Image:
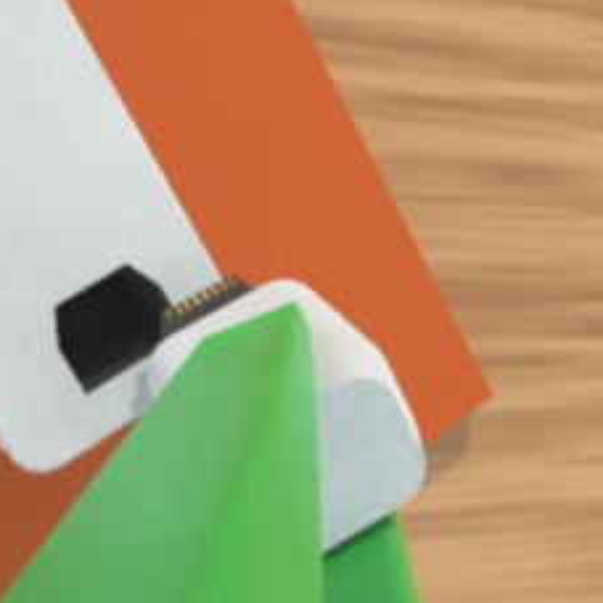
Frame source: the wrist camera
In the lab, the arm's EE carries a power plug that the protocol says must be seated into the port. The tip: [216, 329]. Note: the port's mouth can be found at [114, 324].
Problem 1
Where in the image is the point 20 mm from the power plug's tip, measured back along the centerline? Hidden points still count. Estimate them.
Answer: [261, 387]
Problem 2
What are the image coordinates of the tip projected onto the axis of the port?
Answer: [122, 326]
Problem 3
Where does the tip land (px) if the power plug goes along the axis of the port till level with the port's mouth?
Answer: [206, 326]
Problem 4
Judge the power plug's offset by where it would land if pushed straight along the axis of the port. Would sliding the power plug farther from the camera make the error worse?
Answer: Yes
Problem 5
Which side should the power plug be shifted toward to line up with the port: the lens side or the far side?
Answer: the lens side
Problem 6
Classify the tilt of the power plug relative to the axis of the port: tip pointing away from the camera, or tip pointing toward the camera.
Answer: away
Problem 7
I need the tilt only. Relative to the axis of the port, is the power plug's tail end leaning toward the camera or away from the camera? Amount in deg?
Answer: 2° toward
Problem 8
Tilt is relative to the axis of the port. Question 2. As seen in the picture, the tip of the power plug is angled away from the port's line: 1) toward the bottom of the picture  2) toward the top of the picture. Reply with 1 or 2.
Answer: 2
